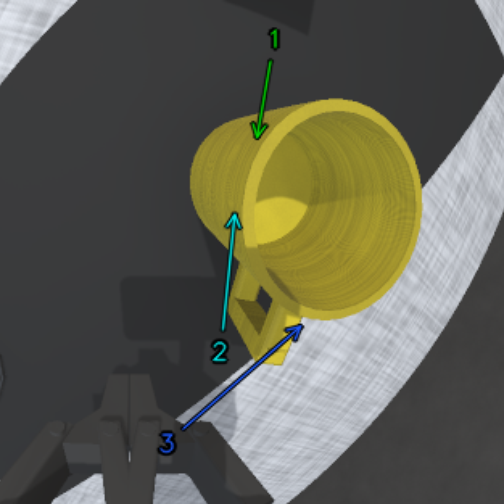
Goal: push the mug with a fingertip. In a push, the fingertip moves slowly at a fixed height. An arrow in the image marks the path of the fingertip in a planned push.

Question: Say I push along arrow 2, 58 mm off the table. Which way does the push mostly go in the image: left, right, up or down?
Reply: up

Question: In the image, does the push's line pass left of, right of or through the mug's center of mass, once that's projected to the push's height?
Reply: Left of it

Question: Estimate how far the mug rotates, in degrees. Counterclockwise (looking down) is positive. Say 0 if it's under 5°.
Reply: -19
